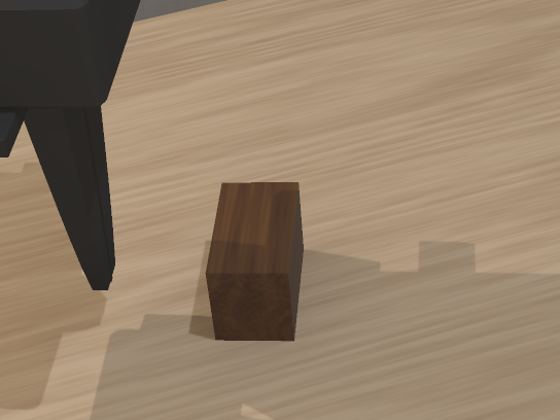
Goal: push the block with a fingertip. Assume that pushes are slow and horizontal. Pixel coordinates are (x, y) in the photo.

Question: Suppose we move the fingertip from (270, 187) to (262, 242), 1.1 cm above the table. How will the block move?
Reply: It slides along with almost no turn.
